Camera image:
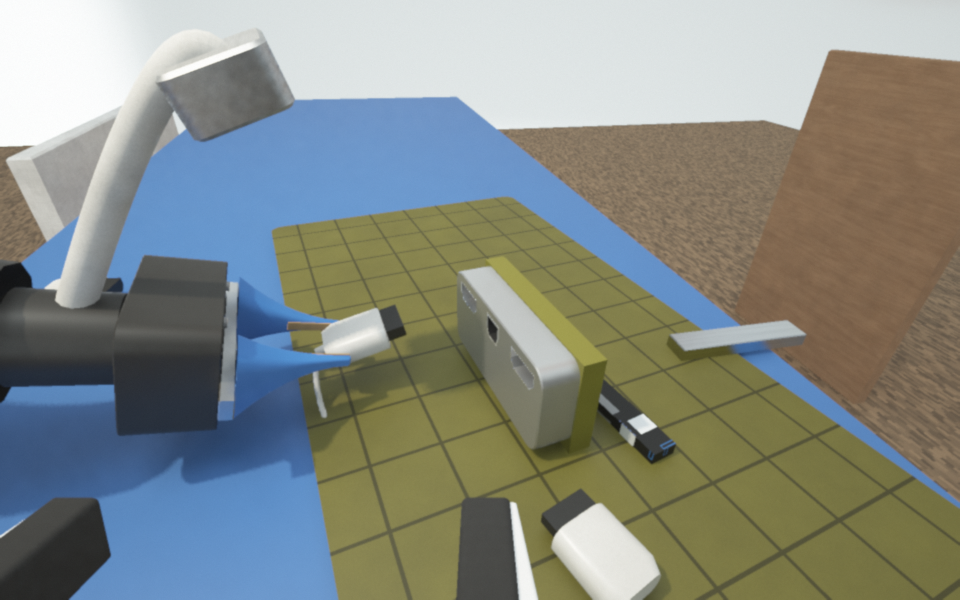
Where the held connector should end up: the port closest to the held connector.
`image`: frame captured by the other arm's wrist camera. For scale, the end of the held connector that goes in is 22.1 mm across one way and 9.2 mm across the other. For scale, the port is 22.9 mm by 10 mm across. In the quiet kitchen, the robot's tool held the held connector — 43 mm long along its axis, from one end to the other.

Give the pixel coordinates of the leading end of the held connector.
(401, 320)

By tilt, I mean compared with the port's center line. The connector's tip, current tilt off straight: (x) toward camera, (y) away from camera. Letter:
x

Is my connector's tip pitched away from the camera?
No.

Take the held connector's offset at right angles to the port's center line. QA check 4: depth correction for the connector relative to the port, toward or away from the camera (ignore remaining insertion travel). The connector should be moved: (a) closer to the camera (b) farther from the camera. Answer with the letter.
a

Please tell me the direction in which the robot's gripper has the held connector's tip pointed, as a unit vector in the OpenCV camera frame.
[0.92, -0.34, 0.19]

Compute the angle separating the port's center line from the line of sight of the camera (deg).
72 degrees

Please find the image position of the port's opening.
(468, 298)

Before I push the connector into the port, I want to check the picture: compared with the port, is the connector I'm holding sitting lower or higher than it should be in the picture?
lower

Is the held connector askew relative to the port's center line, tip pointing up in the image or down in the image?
Up

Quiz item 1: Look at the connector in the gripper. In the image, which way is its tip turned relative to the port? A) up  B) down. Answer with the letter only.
A

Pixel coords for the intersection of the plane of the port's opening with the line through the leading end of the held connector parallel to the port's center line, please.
(467, 307)

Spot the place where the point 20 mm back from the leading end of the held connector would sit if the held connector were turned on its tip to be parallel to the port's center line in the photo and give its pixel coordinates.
(365, 328)
